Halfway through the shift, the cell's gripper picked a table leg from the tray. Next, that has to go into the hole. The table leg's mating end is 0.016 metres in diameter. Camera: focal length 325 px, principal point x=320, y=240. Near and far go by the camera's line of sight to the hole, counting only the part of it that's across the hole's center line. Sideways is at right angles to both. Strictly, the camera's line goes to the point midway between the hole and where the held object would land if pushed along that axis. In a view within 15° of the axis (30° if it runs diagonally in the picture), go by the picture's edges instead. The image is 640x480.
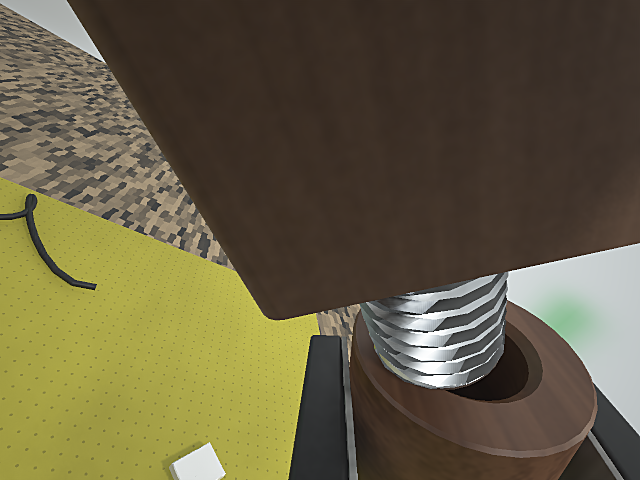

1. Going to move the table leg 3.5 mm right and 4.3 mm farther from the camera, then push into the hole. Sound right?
Not yet. Swing the table leg's tail end 12 deg right and 19 deg farther from the camera, pivoting on its tip. Then make that move, and slide it straight in.
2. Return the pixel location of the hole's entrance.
x=462, y=341
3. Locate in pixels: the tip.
x=434, y=332
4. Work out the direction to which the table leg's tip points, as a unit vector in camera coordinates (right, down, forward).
[0.30, 0.75, 0.58]
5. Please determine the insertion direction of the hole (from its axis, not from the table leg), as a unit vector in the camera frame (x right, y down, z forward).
[-0.03, 0.89, 0.46]
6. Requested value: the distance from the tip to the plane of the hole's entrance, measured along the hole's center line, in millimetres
3.3 mm
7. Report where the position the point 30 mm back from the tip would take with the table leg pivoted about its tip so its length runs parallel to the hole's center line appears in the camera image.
x=500, y=65
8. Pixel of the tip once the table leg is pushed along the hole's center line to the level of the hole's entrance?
x=429, y=351
